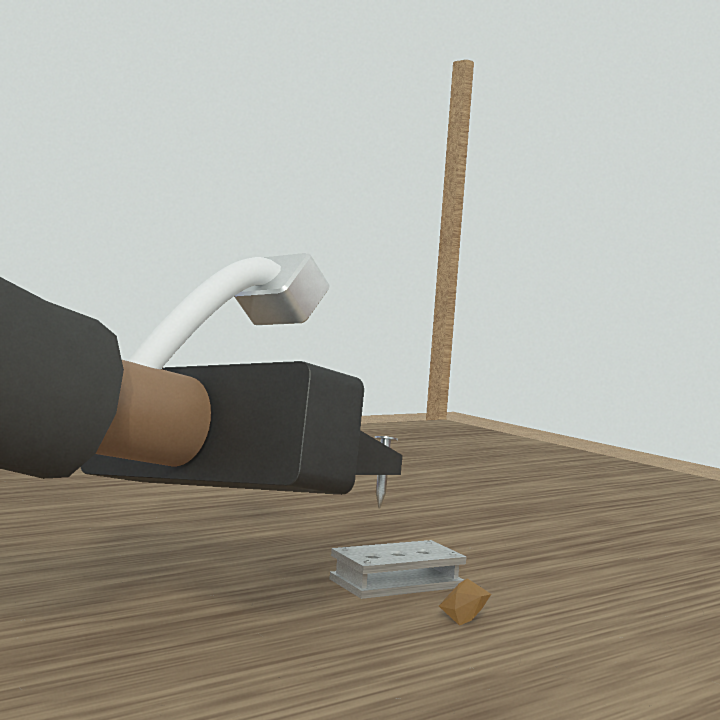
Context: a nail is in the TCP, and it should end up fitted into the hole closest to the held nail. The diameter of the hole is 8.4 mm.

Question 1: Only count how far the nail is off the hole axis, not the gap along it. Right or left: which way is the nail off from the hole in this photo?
It's off to the right.
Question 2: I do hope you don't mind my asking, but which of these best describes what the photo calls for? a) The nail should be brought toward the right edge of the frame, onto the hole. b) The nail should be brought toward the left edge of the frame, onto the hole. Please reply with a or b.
b
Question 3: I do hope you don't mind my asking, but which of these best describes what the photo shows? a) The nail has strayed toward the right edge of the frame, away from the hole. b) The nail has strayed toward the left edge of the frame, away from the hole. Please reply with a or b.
a
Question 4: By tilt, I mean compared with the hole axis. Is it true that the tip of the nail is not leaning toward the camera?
No
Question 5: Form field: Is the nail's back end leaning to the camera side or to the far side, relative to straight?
The back end leans 15° to the far side.
